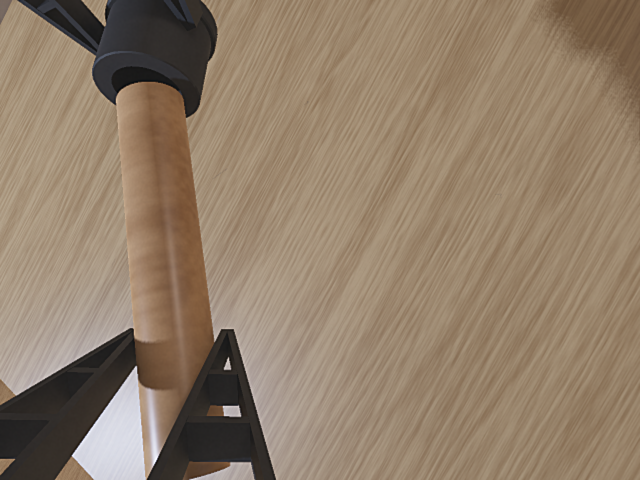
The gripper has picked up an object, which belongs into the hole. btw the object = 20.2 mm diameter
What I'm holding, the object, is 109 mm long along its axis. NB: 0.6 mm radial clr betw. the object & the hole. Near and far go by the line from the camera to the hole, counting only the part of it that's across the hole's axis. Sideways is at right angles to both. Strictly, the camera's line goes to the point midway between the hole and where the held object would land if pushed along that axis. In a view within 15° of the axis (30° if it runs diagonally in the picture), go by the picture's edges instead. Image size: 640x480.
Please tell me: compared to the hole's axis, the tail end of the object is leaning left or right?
Right

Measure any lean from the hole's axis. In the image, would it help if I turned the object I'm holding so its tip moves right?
Yes

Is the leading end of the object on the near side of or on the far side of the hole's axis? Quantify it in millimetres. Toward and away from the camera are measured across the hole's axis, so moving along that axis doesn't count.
Far side, 0.8 mm
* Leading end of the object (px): [150, 102]
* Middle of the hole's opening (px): [147, 90]
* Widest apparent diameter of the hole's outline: 74 px
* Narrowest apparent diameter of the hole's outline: 40 px
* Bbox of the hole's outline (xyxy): [111, 66, 182, 112]
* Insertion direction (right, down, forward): [0.06, -0.92, 0.38]
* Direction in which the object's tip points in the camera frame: [-0.20, -0.93, 0.30]
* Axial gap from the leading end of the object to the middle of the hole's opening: 3.4 mm
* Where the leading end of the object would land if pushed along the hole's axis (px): [152, 94]
